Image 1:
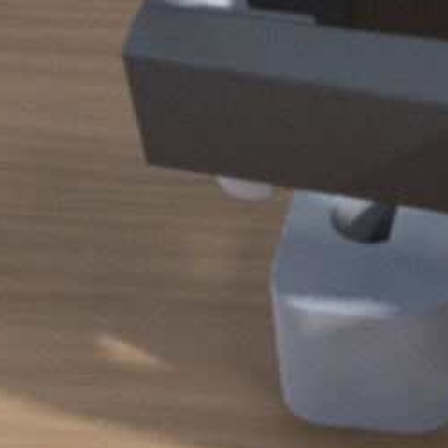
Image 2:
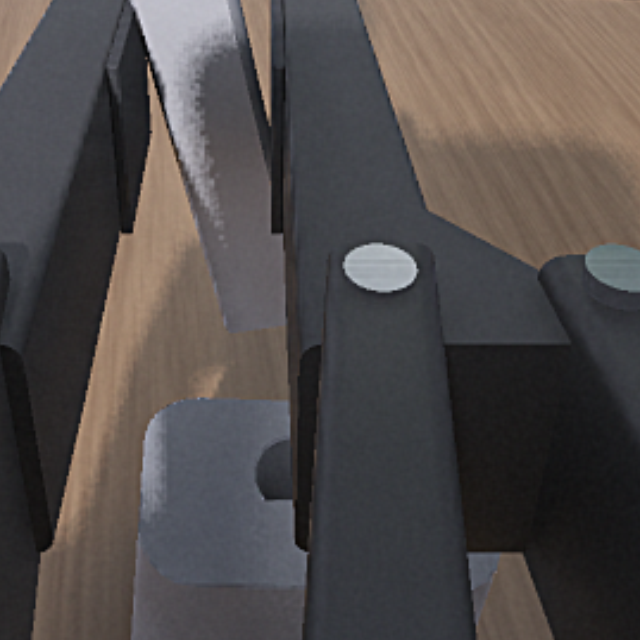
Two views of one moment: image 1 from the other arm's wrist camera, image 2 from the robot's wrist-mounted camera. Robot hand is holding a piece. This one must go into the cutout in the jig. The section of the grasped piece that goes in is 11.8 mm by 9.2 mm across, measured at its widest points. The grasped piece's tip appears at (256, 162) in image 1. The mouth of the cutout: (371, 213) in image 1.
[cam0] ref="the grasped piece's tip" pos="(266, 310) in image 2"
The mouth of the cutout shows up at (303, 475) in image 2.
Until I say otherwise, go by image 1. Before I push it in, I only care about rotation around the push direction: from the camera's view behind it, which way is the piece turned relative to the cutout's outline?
Clockwise
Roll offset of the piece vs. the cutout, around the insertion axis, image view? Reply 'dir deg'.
cw 3
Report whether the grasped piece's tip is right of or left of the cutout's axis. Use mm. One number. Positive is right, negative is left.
-16
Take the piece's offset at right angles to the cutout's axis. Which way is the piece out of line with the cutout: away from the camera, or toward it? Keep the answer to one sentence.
It is out of line toward the camera.
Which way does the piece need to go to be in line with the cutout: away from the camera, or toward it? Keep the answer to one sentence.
It needs to go away from the camera.
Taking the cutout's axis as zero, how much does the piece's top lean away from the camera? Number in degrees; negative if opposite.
-17
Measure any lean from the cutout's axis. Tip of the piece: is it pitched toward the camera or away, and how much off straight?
Away, 17°
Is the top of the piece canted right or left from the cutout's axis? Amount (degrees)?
left, 5°
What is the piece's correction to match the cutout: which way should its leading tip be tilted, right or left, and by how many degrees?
Left, 5 degrees
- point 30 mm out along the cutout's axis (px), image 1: (362, 56)
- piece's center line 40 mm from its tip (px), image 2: (196, 42)
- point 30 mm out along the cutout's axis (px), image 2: (337, 292)
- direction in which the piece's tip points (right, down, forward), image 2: [0.20, 0.86, 0.47]
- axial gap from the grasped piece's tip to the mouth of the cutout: 13 mm
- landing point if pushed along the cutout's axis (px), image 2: (256, 382)
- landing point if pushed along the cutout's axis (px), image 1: (263, 229)
